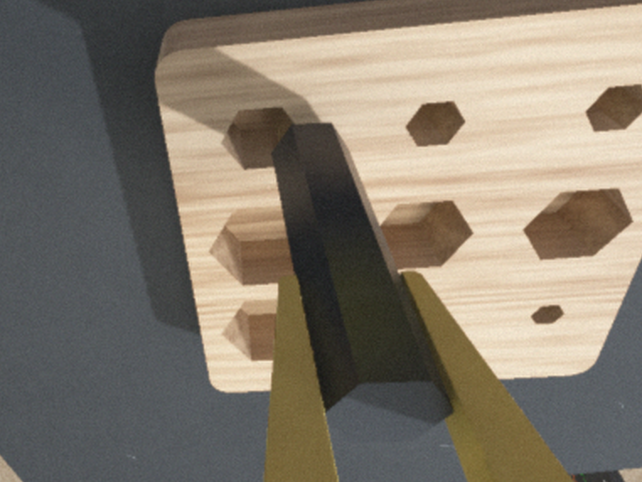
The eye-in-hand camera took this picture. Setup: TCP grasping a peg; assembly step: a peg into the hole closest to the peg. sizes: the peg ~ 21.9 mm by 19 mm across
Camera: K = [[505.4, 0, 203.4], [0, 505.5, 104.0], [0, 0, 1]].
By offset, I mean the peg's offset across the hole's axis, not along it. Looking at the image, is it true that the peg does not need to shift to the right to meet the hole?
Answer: Yes
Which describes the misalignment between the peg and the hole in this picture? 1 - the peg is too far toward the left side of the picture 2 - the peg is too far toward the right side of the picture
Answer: 2
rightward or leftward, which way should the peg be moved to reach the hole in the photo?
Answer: leftward
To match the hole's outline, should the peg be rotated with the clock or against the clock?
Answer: against
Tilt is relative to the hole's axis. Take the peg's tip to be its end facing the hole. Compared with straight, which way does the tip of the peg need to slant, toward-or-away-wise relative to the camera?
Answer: Away from the camera
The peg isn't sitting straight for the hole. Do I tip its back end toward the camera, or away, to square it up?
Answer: Toward
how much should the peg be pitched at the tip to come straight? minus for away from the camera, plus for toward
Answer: -2°
